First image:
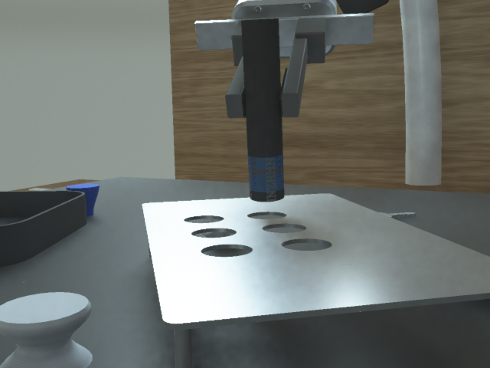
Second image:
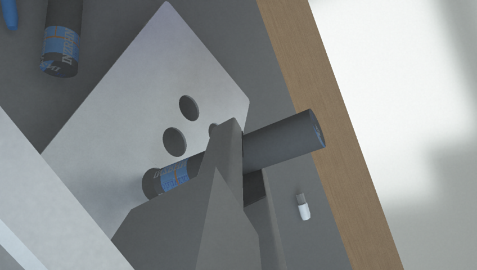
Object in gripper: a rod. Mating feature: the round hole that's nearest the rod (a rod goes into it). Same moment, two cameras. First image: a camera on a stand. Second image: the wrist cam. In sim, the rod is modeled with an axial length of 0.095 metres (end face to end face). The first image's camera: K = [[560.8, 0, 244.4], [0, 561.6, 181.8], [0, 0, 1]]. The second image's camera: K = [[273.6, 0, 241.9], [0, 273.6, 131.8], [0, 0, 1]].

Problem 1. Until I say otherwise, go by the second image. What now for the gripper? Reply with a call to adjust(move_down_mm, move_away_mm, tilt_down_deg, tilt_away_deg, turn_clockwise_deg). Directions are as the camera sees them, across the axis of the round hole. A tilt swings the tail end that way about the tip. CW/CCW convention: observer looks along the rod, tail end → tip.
adjust(-0.9, 2.0, 3, -8, 0)
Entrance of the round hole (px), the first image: [266, 215]
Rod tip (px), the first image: [267, 196]
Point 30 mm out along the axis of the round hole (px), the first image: [265, 161]
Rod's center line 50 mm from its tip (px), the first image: [263, 107]
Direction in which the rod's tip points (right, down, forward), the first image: [0.05, 0.96, 0.27]
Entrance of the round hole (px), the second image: [157, 184]
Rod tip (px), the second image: [165, 183]
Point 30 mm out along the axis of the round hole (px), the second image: [190, 175]
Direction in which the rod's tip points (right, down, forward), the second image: [-0.85, 0.35, 0.40]
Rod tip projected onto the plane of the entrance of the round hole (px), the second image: [154, 186]
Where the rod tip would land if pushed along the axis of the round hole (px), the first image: [267, 214]

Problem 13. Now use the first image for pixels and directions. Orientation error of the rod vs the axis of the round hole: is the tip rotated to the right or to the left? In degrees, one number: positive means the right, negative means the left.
1.3
